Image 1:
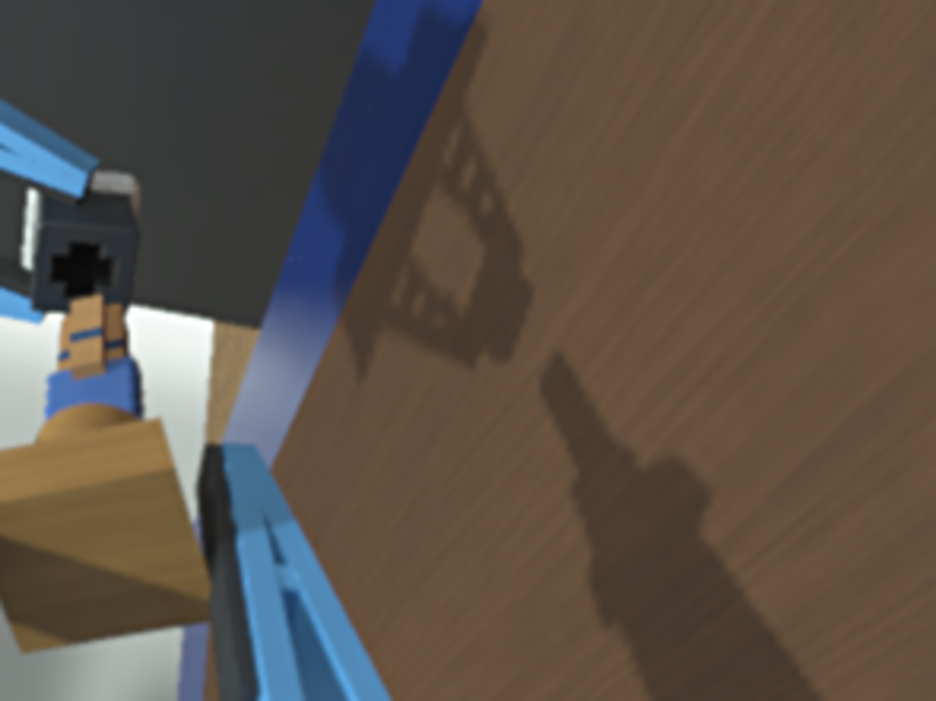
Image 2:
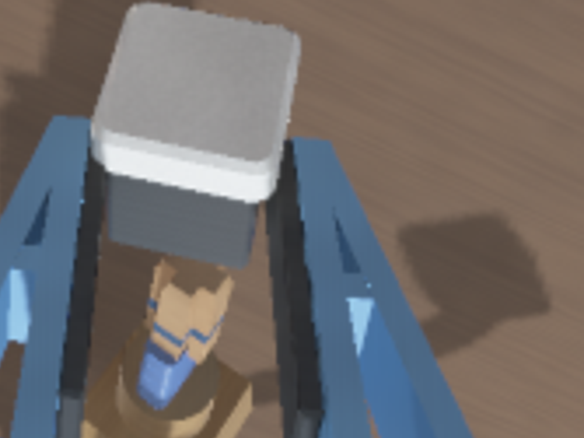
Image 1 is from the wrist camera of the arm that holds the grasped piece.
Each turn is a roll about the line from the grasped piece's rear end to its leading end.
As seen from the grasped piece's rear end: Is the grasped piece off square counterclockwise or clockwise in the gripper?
counterclockwise

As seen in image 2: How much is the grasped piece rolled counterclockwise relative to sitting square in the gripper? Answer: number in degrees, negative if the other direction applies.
-21

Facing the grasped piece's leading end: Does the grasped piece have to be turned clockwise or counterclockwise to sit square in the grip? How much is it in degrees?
21° counterclockwise

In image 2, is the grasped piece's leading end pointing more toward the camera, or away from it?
toward

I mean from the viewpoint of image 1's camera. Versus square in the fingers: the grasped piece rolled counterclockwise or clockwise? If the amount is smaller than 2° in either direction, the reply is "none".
counterclockwise
